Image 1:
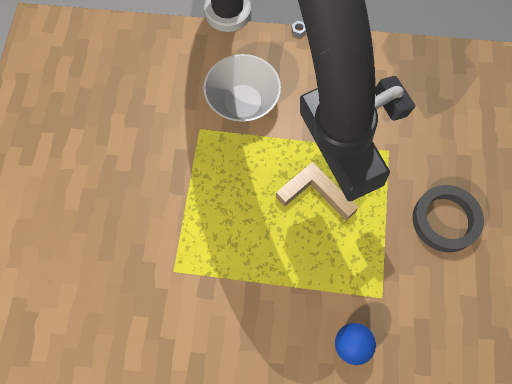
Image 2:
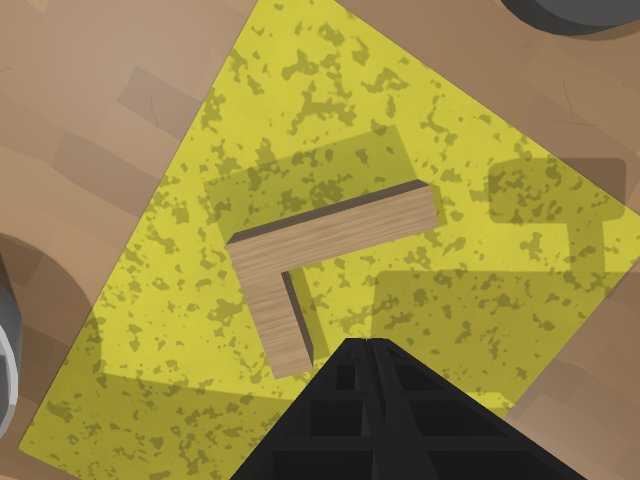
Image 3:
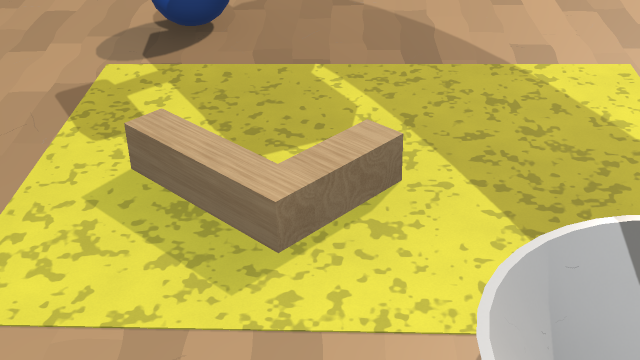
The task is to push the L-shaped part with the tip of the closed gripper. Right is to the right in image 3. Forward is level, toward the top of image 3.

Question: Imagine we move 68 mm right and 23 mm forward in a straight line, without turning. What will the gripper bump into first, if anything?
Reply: Nothing
